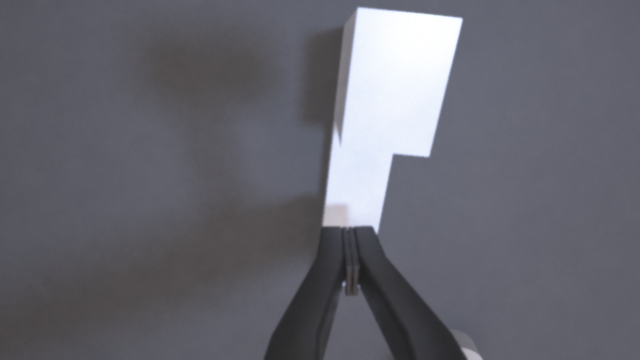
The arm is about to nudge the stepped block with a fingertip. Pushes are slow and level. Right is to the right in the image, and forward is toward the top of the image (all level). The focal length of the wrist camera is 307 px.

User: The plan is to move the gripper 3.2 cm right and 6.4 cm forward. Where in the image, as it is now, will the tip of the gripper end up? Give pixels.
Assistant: [435, 96]

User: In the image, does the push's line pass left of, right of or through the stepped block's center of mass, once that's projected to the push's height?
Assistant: Right of it

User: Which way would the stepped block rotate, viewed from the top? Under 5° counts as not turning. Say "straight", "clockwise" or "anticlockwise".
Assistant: anticlockwise
